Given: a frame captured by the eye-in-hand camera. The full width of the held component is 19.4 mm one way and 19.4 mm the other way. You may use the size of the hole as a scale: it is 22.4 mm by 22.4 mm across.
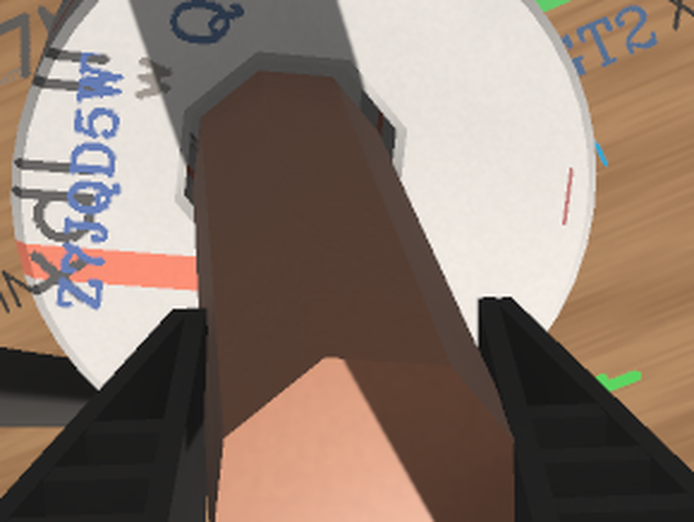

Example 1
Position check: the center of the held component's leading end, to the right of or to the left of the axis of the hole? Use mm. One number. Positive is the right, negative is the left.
0
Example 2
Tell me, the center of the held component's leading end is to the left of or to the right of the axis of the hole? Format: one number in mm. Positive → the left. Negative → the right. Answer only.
0
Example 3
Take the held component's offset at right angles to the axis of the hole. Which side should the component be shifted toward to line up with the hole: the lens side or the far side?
the far side
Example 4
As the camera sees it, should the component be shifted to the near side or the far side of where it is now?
the far side
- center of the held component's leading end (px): (286, 160)
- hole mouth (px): (291, 165)
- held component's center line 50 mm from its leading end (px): (331, 347)
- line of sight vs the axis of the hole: 17.3°
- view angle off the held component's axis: 17.3°
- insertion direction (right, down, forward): [-0.10, -0.13, 0.99]
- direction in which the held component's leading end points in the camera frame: [-0.10, -0.13, 0.99]
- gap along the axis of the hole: 0 mm
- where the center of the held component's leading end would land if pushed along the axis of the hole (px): (285, 160)
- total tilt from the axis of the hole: 0.2°
